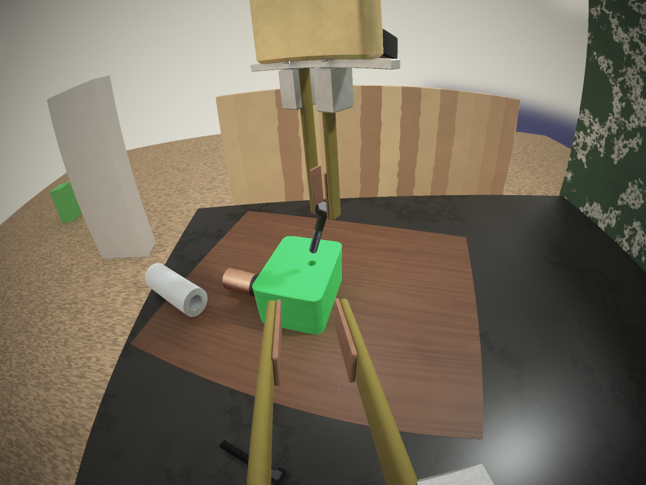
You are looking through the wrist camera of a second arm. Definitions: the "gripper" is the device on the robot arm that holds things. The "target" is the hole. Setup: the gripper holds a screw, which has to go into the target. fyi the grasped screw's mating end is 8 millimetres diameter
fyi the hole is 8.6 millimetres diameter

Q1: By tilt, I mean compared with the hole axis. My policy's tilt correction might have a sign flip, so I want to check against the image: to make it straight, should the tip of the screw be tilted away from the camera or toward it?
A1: The tip should be tilted toward the camera.
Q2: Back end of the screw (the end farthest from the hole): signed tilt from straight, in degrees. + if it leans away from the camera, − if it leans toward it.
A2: -13°
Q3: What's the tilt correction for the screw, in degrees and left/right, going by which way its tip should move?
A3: 13° right
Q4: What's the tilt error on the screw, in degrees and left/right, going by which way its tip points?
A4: 13° left
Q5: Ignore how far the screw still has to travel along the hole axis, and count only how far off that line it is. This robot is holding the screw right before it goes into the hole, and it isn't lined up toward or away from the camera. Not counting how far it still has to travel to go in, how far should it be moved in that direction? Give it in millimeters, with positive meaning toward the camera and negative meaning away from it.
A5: -13.0 mm
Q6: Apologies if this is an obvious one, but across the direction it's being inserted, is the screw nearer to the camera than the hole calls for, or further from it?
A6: nearer
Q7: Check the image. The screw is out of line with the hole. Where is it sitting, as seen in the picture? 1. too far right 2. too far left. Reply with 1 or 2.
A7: 1
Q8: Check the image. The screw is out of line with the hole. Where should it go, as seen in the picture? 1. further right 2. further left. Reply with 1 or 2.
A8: 2
